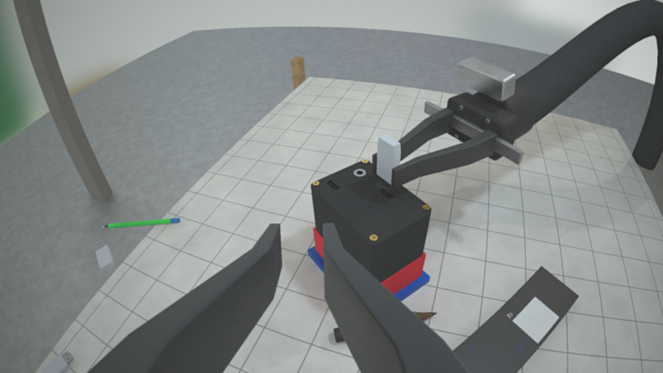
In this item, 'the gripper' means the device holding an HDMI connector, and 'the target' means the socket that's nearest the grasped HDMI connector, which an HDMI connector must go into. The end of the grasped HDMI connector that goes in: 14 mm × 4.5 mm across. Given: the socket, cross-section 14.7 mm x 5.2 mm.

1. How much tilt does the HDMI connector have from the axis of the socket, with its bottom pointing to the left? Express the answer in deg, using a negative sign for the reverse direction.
0
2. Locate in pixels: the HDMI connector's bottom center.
(387, 186)
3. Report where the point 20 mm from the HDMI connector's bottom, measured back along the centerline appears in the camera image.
(388, 167)
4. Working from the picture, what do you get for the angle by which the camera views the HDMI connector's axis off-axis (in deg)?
51
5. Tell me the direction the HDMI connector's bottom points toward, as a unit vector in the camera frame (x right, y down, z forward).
[0.06, 0.78, 0.63]
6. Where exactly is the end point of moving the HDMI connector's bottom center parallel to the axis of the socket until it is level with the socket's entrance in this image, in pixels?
(386, 193)
